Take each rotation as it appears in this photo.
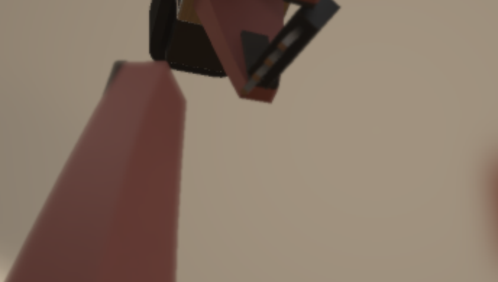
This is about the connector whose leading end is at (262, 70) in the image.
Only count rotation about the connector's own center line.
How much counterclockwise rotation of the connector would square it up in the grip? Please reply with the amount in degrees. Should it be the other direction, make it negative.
14
